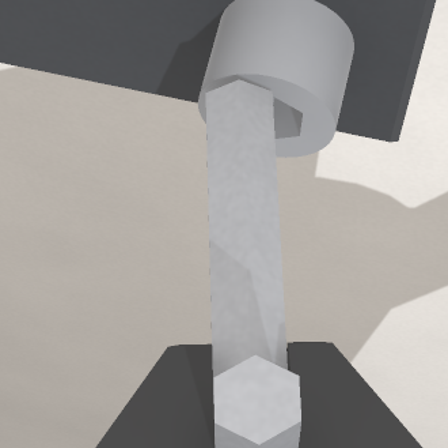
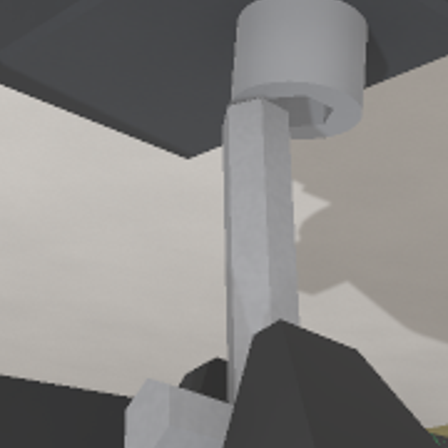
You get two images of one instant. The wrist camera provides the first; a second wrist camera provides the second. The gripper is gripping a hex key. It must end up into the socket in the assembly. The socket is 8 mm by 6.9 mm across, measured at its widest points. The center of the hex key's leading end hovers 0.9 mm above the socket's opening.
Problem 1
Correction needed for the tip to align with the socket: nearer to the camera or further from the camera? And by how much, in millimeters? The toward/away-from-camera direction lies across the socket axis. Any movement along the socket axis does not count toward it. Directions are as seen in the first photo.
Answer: further, 3.0 mm
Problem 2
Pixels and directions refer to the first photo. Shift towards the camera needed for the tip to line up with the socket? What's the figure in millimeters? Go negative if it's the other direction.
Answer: -3.0
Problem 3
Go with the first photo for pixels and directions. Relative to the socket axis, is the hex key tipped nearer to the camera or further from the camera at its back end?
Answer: nearer
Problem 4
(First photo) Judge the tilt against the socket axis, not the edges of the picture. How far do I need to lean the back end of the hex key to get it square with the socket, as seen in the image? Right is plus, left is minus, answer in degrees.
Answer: -14°
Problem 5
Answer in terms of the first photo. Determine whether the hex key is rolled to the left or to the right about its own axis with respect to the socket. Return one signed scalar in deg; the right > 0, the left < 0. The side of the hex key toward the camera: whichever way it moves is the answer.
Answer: -2
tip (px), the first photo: (238, 100)
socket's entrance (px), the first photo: (266, 117)
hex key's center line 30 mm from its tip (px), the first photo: (250, 388)
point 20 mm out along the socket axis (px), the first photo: (219, 301)
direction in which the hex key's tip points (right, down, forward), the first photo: [-0.02, -0.89, 0.46]
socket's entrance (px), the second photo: (296, 111)
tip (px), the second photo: (254, 116)
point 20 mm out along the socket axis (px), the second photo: (282, 299)
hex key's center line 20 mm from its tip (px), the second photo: (261, 285)
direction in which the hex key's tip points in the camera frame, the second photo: [-0.02, -0.89, 0.46]
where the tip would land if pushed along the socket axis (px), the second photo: (255, 108)
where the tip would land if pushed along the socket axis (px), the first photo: (240, 92)
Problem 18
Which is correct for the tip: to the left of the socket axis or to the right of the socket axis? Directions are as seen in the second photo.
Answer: left
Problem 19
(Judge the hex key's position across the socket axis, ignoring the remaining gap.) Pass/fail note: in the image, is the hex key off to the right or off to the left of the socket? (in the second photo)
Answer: Off to the left
